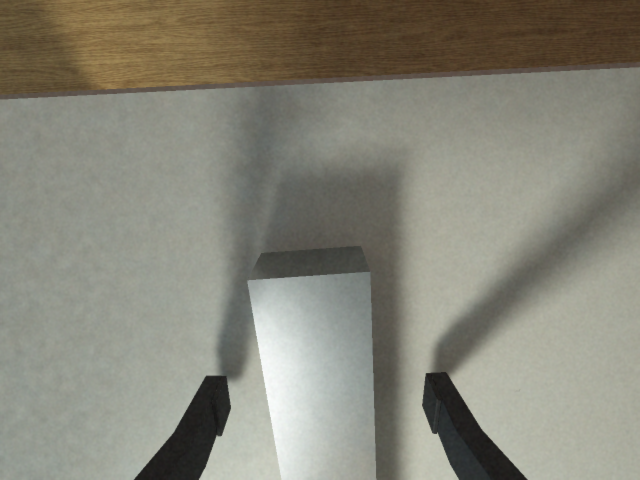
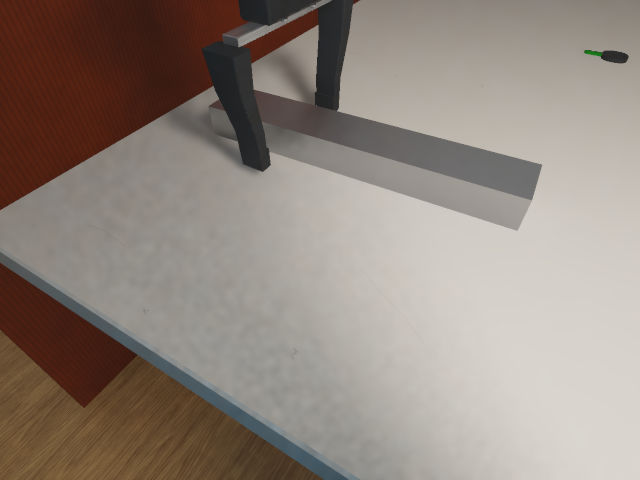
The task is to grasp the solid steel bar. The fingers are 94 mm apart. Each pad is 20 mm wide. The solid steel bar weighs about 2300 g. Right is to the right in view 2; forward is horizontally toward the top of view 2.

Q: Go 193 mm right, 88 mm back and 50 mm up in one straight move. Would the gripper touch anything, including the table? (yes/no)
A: no
